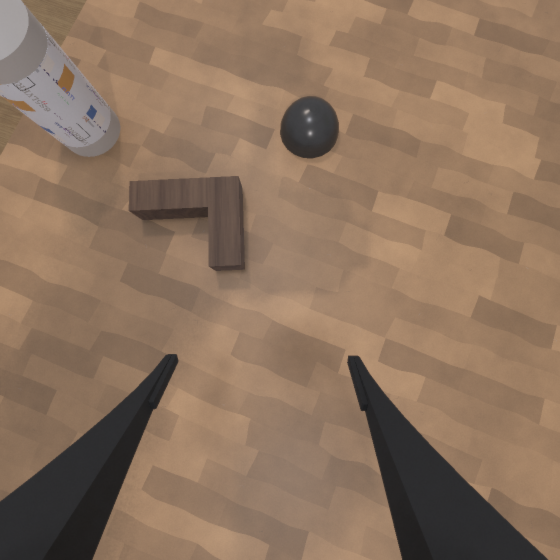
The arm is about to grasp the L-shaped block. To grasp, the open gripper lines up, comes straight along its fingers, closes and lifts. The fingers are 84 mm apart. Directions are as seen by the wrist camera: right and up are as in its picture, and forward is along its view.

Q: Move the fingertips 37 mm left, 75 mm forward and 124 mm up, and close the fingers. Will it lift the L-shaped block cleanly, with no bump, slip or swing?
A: No.

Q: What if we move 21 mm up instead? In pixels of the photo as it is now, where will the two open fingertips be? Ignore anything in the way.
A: (178, 315) and (347, 316)

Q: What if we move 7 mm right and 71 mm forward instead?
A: (222, 330) and (333, 331)

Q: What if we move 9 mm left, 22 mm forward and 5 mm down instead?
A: (177, 355) and (322, 356)

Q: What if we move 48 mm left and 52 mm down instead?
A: (81, 461) and (250, 463)

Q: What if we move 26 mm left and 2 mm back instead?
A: (124, 358) and (295, 359)

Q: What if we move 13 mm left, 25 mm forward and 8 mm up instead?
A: (172, 332) and (315, 332)
